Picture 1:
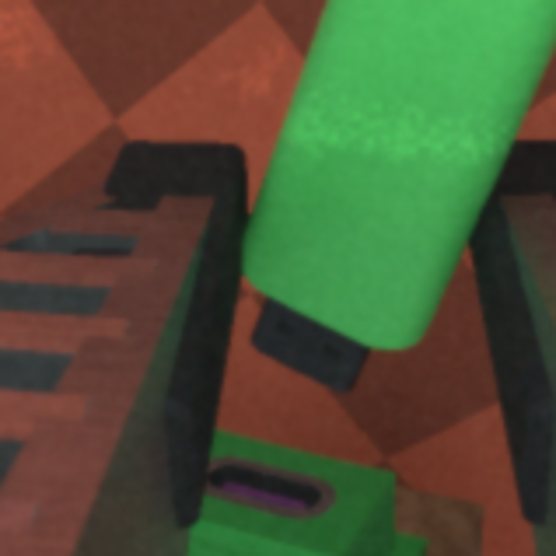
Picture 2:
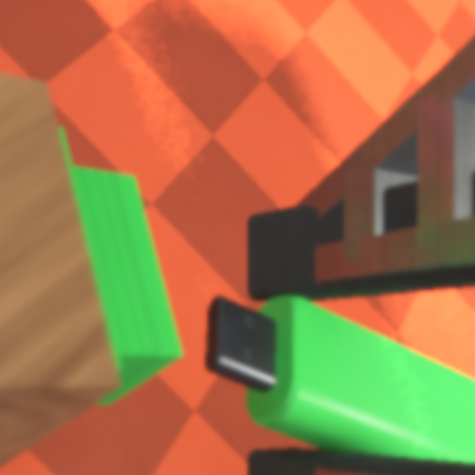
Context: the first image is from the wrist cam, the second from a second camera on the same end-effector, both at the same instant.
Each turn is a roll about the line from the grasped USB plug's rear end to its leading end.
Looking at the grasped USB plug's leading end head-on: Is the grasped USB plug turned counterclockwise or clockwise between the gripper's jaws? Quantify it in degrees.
22° counterclockwise

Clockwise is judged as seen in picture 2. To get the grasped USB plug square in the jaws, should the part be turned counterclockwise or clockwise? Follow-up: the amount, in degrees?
22° clockwise

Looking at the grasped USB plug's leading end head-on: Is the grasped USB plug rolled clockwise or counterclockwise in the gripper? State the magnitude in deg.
22° counterclockwise

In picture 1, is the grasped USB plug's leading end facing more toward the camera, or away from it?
Away
